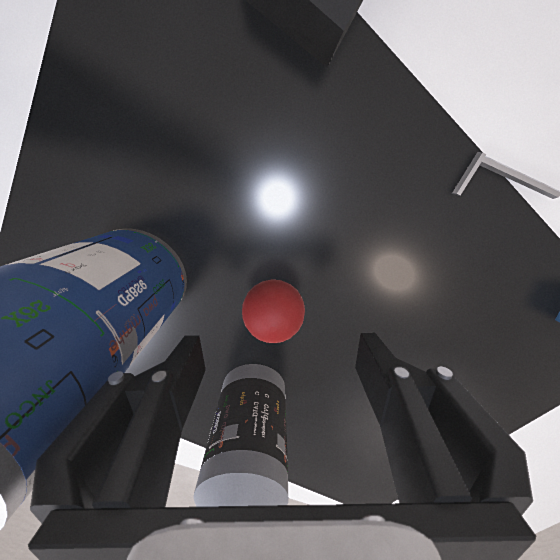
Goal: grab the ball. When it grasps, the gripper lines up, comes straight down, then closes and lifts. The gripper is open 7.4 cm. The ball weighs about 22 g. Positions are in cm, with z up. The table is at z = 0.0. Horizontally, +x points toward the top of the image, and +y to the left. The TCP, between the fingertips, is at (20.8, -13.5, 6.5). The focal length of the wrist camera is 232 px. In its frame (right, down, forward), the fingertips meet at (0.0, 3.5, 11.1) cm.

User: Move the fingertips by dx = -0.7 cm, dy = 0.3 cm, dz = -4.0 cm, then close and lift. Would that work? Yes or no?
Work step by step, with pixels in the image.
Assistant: Open fingertips: (218, 319) and (332, 317)
Their height above the table: 2.5 cm
Way in: clear.
The fingers overlap it by 1.6 cm from their tips.
Width at the pads: 3.9 cm
Once gripped, the pads press on it about 10° from head-on.
Weight: about 22 g
Center of mass: (273, 310), 0.3 cm horizontally from the middle of where it's gripped
The pads can hold that.
Answer: Yes
